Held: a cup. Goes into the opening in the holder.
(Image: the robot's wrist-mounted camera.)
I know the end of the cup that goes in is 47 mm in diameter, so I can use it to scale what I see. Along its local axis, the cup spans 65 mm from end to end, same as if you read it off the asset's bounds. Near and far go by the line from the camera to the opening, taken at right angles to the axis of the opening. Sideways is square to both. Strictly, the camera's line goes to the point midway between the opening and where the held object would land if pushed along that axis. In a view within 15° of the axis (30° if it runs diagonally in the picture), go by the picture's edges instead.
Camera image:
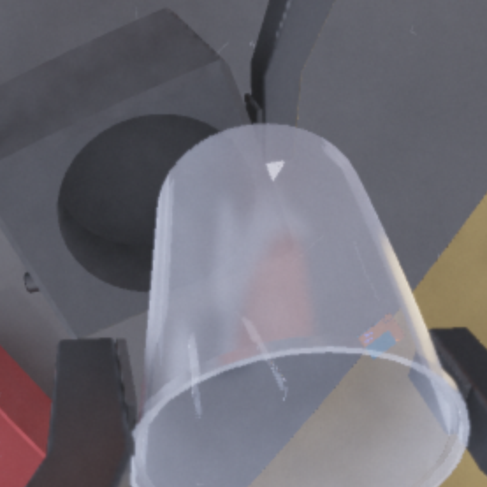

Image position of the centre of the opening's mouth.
[158, 208]

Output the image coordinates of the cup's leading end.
[261, 215]

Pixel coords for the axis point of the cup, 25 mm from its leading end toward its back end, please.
[275, 290]

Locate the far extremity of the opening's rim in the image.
[196, 281]

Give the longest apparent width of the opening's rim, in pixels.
199

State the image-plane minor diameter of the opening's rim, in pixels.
176

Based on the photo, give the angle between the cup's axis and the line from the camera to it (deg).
37

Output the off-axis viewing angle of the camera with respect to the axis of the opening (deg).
28

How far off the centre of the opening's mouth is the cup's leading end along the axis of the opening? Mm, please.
23 mm

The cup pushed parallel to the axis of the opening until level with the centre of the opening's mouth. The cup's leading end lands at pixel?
[236, 173]

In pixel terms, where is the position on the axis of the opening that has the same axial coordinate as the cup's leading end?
[174, 253]

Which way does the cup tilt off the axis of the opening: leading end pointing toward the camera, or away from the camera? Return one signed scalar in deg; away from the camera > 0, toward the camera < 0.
-4

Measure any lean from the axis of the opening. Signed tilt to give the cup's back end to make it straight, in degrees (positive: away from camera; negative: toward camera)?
-4°

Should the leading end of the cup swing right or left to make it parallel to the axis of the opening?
Left

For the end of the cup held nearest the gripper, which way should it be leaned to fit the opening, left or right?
right
